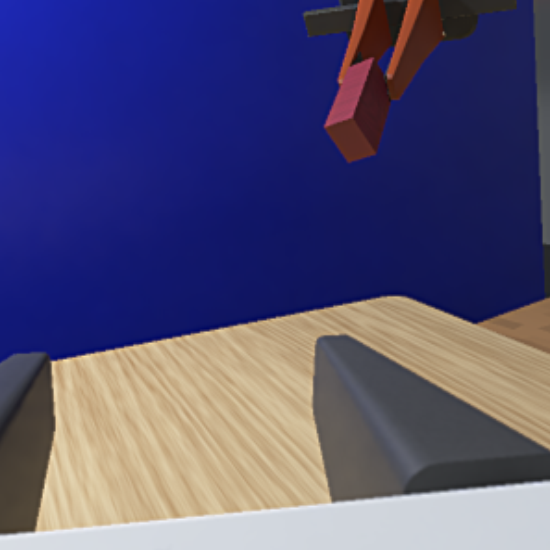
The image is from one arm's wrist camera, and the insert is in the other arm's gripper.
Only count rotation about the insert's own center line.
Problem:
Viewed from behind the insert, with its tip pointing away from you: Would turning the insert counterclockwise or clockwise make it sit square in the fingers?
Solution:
counterclockwise
